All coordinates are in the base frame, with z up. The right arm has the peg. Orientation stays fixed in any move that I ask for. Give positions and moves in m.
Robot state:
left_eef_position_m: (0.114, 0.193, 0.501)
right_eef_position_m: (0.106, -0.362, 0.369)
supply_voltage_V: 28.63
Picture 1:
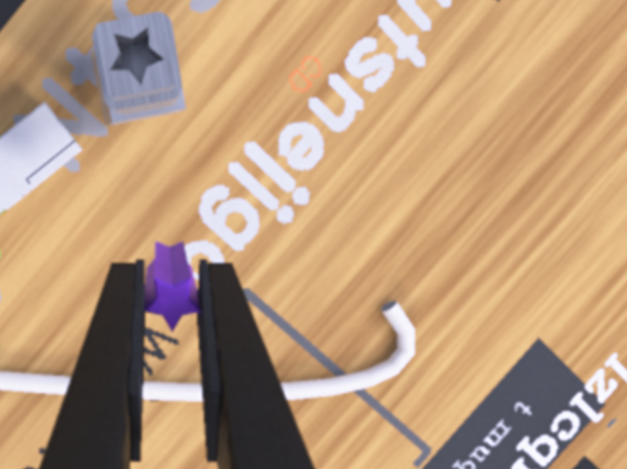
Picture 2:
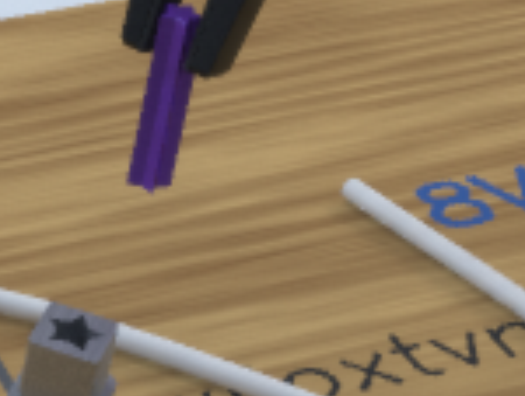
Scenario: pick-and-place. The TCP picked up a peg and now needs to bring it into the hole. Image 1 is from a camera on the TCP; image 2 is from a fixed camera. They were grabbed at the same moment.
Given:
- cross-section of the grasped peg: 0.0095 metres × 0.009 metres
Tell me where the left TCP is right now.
(0.114, 0.193, 0.501)
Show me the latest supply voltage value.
28.63 V
